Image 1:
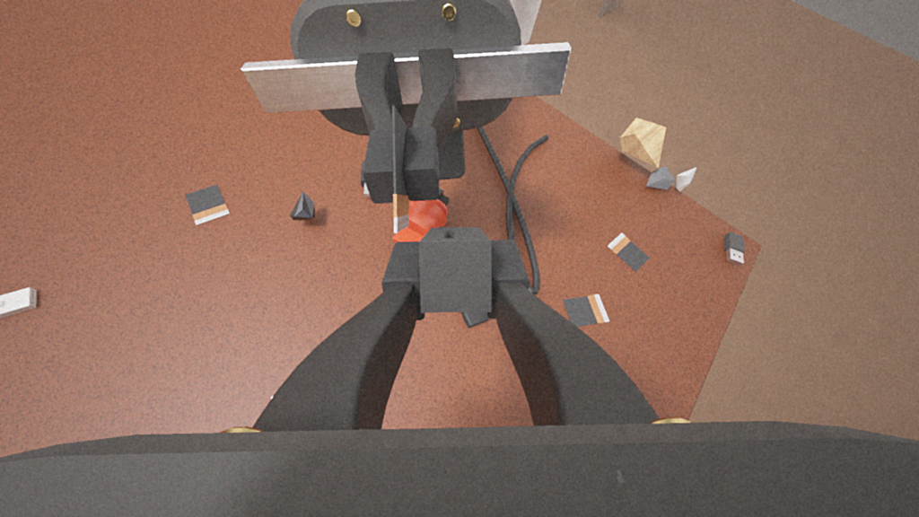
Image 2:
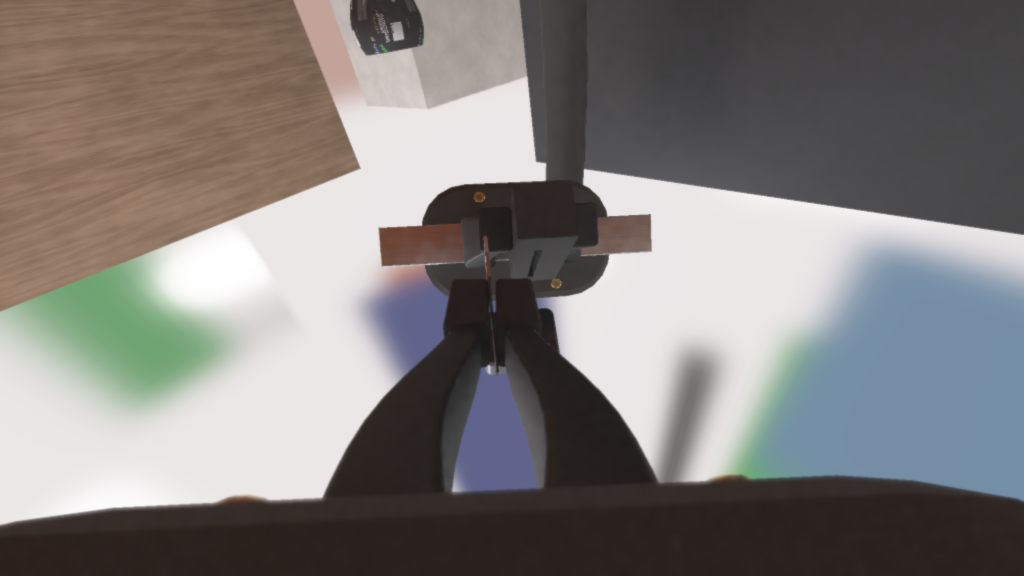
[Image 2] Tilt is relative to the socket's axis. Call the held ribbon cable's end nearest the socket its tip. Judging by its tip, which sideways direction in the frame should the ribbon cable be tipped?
Right
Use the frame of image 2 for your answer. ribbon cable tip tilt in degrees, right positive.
-2
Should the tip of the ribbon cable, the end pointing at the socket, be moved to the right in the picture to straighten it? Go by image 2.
Yes
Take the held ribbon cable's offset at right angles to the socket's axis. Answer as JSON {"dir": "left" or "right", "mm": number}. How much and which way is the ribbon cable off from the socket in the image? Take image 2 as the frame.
{"dir": "left", "mm": 13.3}
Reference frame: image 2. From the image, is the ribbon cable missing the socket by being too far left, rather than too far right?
Yes
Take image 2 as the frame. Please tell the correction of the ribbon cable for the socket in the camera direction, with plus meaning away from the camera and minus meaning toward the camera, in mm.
+13.4 mm
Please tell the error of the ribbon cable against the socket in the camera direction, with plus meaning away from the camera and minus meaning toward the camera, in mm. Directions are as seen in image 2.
-13.4 mm
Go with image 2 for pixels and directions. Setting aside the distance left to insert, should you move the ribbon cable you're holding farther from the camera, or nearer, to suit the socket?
Farther
